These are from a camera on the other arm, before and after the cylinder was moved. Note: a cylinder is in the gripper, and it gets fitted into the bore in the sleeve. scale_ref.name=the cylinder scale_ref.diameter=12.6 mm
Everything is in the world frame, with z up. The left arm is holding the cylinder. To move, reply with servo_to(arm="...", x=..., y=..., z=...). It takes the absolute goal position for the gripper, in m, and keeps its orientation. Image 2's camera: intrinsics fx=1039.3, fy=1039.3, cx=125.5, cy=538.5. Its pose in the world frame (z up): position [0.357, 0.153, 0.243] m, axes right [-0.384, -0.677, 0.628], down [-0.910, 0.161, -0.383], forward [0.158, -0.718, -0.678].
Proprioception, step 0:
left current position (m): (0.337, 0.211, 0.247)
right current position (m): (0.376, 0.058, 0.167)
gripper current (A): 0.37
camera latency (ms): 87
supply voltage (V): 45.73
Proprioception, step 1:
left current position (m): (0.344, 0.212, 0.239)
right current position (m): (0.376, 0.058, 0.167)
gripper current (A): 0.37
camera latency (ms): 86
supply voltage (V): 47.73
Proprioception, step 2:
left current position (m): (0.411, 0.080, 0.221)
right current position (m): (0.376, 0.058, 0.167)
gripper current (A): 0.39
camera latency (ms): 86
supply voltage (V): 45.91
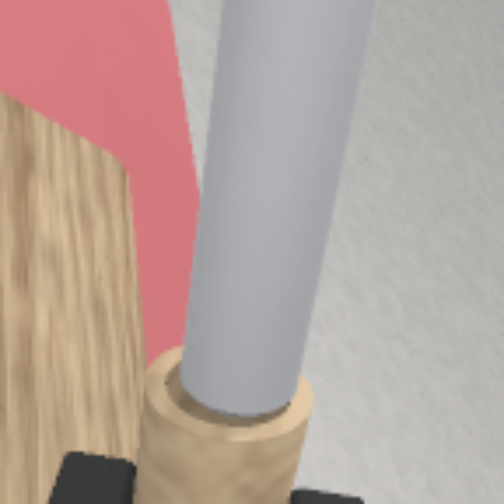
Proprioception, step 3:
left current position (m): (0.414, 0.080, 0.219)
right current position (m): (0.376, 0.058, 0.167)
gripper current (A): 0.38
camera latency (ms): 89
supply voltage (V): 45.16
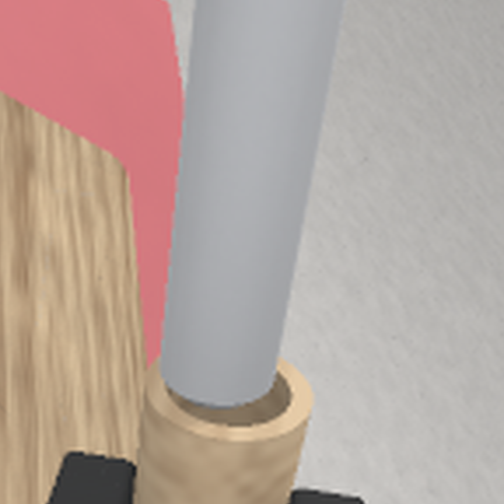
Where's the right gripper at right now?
(0.376, 0.058, 0.167)
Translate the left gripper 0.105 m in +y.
servo_to(arm="left", x=0.414, y=0.185, z=0.219)
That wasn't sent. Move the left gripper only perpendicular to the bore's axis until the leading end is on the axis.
servo_to(arm="left", x=0.413, y=0.079, z=0.220)
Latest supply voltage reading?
45.16 V
